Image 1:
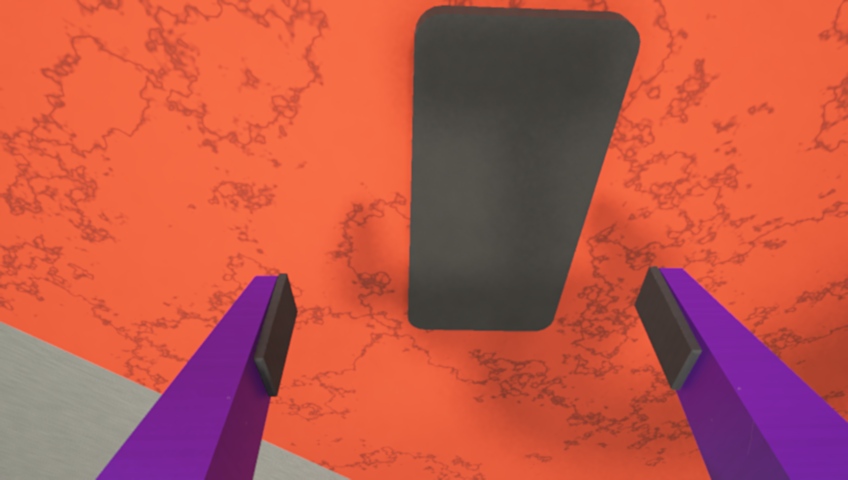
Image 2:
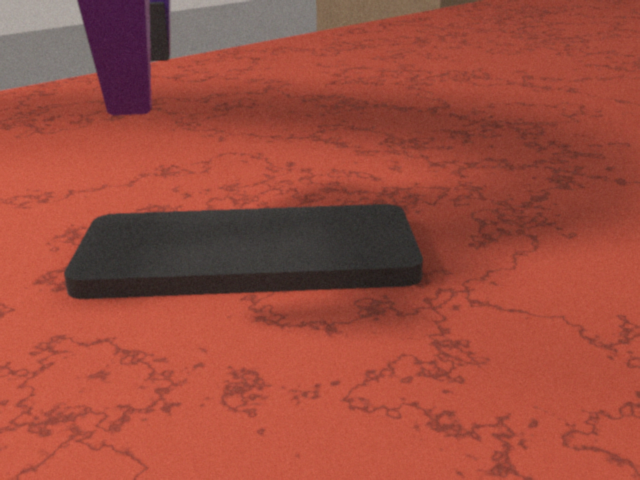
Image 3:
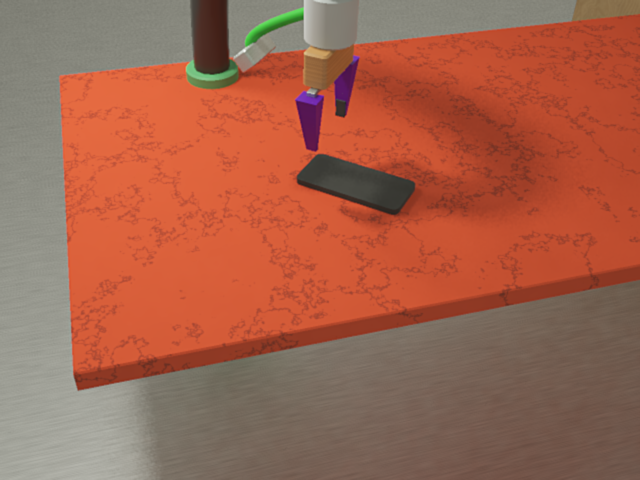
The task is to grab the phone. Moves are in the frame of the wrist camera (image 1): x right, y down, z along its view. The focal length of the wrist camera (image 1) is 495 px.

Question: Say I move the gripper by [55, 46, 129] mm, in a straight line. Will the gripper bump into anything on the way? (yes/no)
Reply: no

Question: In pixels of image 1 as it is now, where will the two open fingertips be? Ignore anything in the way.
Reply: [466, 354] and [638, 351]

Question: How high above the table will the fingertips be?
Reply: 23 mm

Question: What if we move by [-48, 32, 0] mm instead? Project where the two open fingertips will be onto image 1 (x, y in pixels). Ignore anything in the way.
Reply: [105, 419] and [452, 413]

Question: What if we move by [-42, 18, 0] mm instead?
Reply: [127, 361] and [474, 355]

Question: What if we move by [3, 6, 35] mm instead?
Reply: [331, 299] and [602, 294]
